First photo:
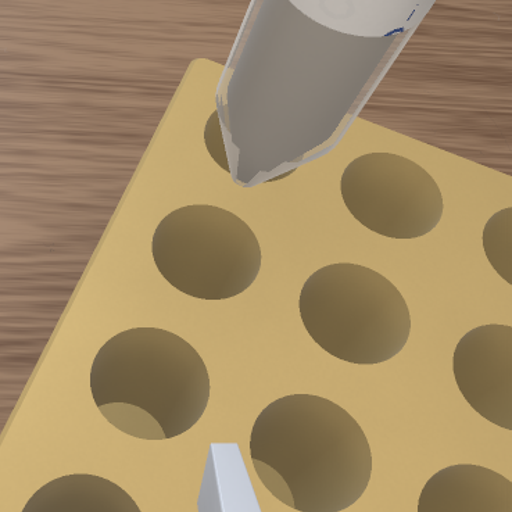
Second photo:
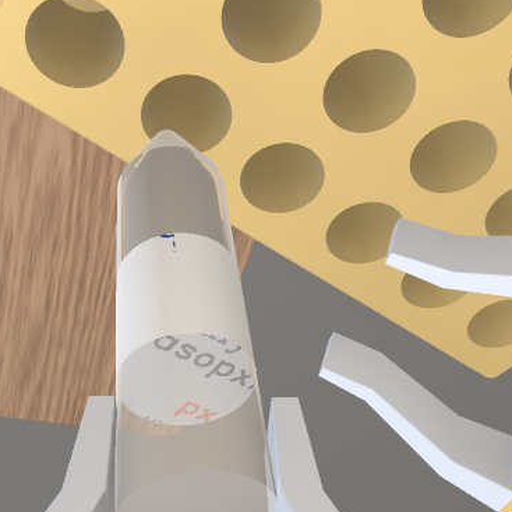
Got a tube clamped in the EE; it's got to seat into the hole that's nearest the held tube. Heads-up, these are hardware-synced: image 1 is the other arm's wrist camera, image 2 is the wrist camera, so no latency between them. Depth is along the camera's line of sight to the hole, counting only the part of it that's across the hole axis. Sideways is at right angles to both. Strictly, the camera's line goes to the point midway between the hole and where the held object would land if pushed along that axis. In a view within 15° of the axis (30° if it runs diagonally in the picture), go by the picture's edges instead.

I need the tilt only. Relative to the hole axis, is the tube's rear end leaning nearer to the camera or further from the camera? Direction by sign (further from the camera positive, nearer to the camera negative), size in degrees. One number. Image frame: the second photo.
-1
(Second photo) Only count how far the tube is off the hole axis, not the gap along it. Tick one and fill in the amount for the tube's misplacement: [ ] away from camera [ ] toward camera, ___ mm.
Toward camera, 5.0 mm
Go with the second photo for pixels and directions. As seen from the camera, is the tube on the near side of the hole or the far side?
near
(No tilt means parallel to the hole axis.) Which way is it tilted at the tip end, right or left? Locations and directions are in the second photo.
left
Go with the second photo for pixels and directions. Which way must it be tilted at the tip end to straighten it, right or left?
right
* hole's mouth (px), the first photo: x=206, y=250
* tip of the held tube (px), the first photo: x=245, y=175
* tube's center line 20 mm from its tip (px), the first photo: x=279, y=109
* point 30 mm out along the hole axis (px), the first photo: x=245, y=164
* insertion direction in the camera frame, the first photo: [-0.08, 0.43, 0.90]
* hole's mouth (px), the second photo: x=186, y=116
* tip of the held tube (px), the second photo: x=166, y=140
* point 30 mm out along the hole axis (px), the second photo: x=188, y=184
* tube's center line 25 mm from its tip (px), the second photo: x=171, y=203
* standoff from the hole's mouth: 19.0 mm
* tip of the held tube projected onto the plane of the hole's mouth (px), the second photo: x=166, y=99
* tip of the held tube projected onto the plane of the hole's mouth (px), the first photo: x=221, y=227
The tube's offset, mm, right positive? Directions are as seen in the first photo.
0.8 mm
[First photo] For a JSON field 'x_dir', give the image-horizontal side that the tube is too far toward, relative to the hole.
right
